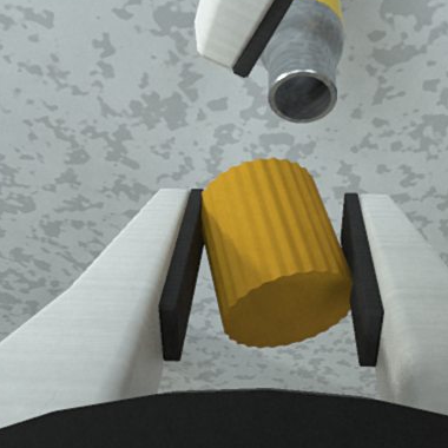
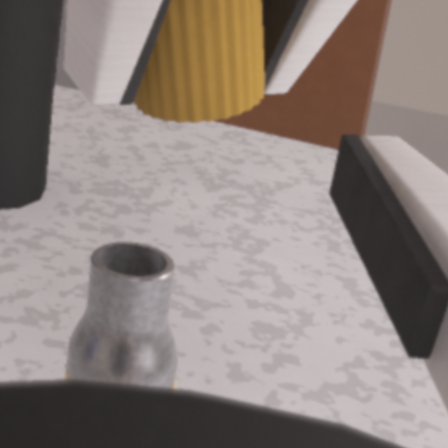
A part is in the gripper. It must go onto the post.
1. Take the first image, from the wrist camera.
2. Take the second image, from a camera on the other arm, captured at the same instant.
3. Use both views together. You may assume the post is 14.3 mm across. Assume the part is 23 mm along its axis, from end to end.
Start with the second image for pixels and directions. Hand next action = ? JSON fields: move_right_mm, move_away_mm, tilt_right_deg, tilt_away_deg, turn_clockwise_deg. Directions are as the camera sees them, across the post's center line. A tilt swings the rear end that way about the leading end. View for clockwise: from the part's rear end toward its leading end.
{"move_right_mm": -7.5, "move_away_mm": -4.5, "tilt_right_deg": 11, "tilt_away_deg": 10, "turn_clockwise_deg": 0}
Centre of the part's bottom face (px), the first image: [257, 201]
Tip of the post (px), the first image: [302, 98]
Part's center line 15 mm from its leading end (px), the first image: [279, 271]
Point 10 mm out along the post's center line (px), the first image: [304, 132]
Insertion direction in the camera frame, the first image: [0.01, -0.77, 0.64]
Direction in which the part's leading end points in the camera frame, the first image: [-0.24, -0.74, 0.63]
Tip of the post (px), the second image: [132, 259]
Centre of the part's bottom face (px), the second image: [198, 95]
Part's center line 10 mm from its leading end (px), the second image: [193, 36]
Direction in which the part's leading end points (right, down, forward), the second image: [0.14, 0.89, 0.43]
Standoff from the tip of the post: 29 mm
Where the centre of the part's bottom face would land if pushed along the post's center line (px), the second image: [177, 253]
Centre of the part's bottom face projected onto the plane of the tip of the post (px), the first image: [260, 93]
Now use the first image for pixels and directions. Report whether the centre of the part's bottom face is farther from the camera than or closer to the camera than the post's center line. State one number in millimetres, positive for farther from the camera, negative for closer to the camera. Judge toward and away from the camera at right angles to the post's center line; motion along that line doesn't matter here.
-1
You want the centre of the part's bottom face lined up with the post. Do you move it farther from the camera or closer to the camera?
Farther
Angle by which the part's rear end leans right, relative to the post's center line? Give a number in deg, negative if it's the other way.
14
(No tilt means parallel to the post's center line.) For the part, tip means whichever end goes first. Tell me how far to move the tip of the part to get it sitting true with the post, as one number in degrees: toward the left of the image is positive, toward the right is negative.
-14°
